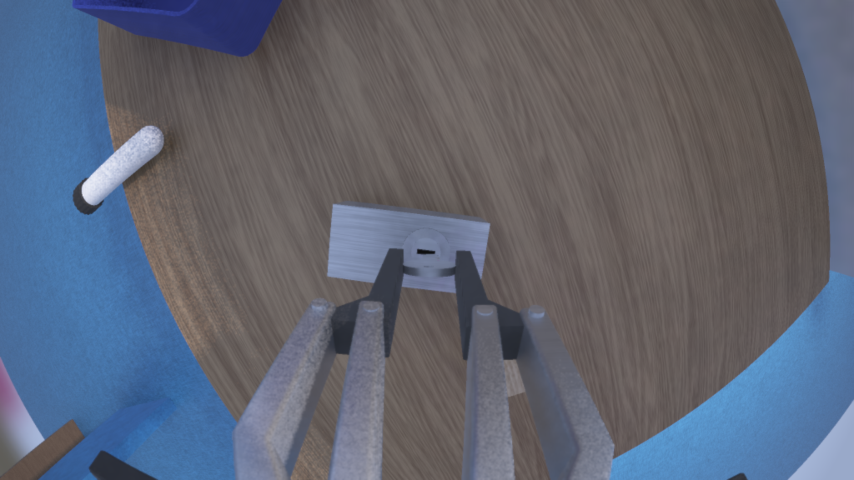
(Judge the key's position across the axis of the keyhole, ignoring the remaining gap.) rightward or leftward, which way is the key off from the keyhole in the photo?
rightward

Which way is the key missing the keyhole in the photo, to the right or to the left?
It's missing it to the right.

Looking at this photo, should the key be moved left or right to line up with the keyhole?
It should be moved left.

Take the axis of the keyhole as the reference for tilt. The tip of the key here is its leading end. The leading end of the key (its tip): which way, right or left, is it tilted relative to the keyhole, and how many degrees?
Right, 3.6°

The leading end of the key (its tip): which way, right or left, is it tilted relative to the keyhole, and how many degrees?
Right, 3.6°

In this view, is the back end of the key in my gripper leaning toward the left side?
Yes

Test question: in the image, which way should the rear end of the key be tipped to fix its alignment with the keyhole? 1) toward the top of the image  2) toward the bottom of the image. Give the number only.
2

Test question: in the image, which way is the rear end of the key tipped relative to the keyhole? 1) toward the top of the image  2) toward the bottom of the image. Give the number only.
1

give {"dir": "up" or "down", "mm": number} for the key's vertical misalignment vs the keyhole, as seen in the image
{"dir": "down", "mm": 2}

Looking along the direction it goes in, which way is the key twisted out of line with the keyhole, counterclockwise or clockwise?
It's twisted 5.8° counterclockwise out of line.
